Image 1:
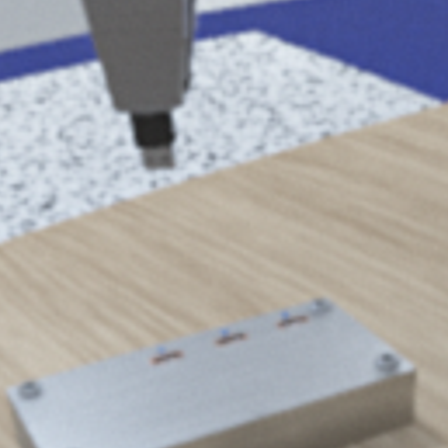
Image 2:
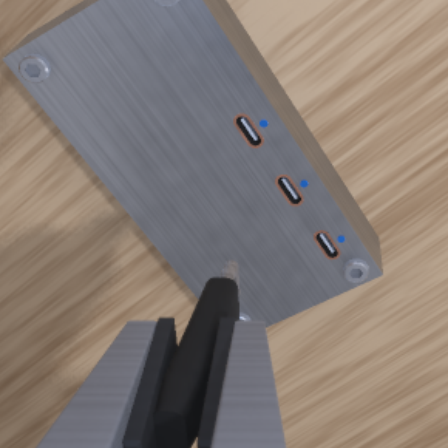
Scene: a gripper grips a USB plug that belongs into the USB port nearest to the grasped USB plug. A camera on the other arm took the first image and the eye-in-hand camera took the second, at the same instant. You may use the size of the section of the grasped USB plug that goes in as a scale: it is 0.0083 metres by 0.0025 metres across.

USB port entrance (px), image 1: [167, 357]
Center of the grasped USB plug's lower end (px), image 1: [160, 169]
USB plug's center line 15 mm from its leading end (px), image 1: [150, 115]
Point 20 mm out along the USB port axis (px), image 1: [159, 292]
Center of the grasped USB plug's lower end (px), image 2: [232, 278]
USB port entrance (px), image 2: [248, 131]
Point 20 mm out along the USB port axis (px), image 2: [240, 171]
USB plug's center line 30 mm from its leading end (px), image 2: [186, 395]
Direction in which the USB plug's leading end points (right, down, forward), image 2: [0.11, -0.42, 0.90]
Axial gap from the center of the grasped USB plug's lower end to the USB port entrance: 53.9 mm
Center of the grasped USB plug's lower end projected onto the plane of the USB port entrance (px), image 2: [256, 143]
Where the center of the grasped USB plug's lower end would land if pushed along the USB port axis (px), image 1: [180, 354]
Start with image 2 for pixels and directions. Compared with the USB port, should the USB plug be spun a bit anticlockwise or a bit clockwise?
anticlockwise
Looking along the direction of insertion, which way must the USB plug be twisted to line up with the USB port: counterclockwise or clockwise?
counterclockwise
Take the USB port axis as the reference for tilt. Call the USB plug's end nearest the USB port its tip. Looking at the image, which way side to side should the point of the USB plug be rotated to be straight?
Left
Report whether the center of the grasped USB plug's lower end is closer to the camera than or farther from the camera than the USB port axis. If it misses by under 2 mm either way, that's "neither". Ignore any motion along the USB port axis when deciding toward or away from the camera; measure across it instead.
Farther
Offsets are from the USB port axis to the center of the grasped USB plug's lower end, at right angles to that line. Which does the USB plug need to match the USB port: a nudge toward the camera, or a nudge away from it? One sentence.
It needs a nudge toward the camera.
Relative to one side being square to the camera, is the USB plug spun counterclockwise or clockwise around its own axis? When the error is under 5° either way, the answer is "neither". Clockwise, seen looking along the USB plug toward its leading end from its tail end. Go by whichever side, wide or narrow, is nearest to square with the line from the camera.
Counterclockwise
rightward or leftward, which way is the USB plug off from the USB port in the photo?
rightward
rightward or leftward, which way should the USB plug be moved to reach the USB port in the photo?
leftward
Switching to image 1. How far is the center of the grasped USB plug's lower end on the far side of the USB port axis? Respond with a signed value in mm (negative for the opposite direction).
1.1
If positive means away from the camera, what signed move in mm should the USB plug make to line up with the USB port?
-1.1 mm
